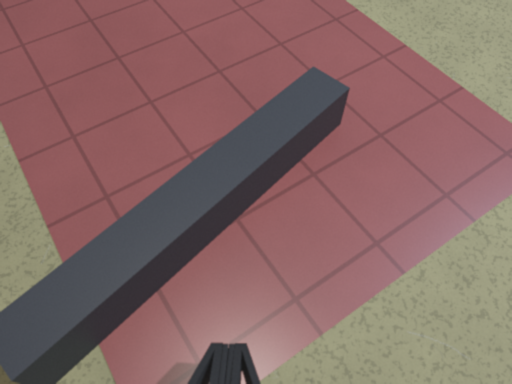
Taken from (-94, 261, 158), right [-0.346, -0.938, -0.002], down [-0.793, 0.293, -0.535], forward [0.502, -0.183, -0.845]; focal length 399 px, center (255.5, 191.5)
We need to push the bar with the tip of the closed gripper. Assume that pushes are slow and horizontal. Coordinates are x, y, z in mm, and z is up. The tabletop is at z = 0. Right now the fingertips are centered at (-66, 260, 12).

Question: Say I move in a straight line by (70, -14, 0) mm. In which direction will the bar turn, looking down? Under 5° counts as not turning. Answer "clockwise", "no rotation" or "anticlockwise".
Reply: no rotation

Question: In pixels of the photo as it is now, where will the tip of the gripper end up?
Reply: (209, 182)

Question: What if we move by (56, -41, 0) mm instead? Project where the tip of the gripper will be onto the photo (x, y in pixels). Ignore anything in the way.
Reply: (277, 189)

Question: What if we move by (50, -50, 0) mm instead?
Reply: (303, 194)
